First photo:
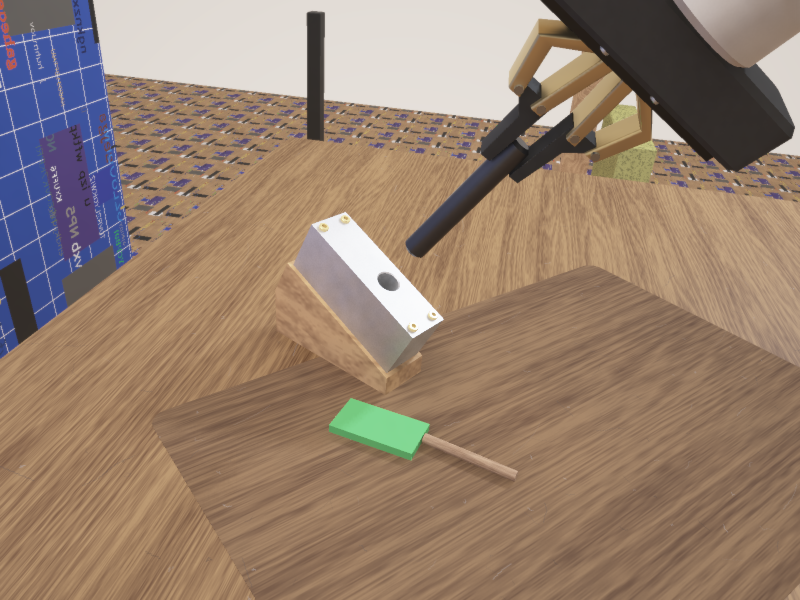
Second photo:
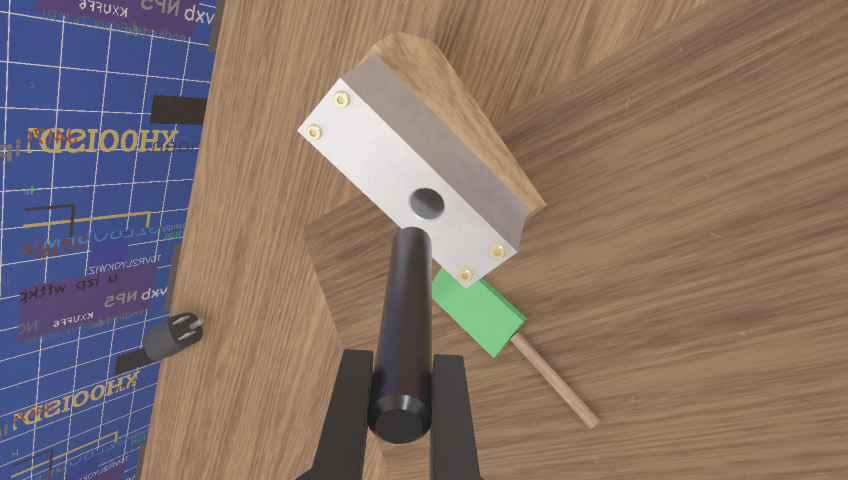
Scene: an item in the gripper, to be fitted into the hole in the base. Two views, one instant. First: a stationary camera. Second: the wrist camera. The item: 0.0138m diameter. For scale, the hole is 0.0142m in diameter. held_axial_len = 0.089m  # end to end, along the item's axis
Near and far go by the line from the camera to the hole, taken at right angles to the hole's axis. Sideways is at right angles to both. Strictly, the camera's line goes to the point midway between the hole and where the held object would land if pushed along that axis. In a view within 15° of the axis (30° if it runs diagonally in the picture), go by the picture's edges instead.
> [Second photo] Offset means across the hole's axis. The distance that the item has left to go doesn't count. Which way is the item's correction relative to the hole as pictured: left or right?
Left

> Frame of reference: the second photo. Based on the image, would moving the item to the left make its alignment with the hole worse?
No

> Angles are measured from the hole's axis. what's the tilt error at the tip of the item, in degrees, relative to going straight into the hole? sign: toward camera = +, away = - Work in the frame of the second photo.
-12.0°

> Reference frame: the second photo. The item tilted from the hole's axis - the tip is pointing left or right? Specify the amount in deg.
10.3° left

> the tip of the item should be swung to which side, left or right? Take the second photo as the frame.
right

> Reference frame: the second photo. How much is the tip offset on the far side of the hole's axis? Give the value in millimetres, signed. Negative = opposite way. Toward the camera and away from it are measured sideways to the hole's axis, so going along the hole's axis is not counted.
-1.7

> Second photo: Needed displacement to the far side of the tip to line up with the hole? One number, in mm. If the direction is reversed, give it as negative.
1.7
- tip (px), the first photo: (412, 250)
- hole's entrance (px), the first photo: (388, 281)
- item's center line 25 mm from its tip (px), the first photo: (440, 222)
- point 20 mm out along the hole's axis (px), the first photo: (401, 260)
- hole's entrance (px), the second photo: (426, 204)
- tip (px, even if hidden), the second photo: (412, 241)
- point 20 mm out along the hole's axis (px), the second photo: (412, 229)
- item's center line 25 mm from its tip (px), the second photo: (409, 276)
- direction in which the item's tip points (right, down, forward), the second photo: [0.01, -0.43, 0.90]
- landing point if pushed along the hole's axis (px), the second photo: (432, 204)
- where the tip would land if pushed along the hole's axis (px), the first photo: (392, 281)

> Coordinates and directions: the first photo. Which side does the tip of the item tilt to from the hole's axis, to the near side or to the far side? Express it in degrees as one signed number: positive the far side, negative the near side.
-11.1

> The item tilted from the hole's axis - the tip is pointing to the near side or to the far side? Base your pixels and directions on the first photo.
near side
